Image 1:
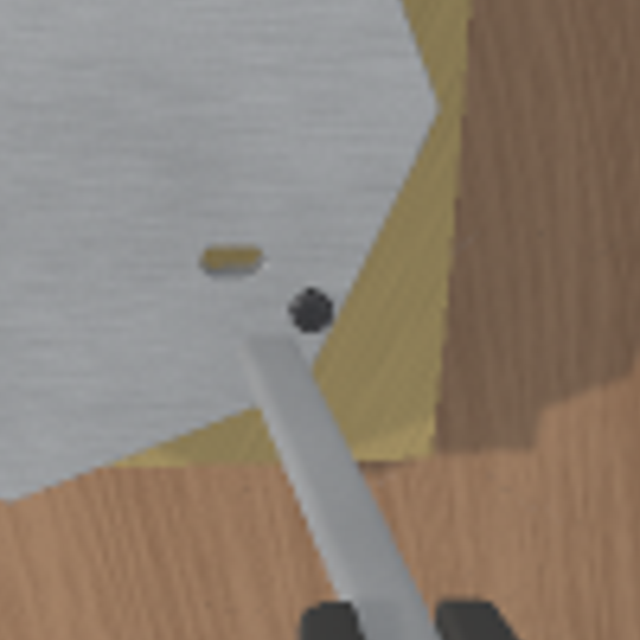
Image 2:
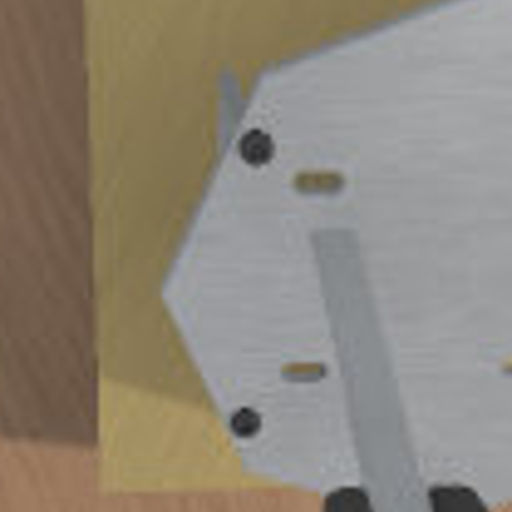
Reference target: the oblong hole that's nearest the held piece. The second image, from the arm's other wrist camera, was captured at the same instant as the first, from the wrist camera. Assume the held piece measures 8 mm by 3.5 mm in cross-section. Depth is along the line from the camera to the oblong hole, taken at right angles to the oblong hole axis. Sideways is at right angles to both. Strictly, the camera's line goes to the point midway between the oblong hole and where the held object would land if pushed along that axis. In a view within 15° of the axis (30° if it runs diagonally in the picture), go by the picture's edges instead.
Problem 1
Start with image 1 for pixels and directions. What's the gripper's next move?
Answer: Tilt the held piece's back end 2.7° left, pivoting on its tip. Shift the held piece 1 mm left and 2 mm toward the camera. Then slide it straight in.

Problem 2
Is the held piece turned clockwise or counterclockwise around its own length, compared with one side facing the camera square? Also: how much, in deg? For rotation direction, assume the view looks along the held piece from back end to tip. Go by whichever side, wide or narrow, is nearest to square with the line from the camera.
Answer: Can't tell exactly from this view: somewhere between 48.0° clockwise and 19.0° clockwise. I'd look again from closer, or from another side.
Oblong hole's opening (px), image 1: (233, 262)
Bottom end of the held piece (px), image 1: (266, 348)
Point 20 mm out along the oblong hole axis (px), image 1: (254, 324)
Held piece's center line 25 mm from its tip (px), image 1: (308, 439)
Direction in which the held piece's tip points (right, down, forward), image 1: [-0.02, -0.49, 0.87]
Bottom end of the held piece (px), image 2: (334, 236)
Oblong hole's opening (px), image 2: (318, 183)
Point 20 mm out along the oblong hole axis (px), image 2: (337, 237)
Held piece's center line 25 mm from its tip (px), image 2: (356, 324)
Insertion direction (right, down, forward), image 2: [0.01, -0.59, 0.81]
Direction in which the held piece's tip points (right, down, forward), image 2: [0.05, -0.62, 0.78]
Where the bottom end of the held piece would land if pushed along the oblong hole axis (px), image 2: (311, 173)
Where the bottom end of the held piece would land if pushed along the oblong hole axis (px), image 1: (241, 275)
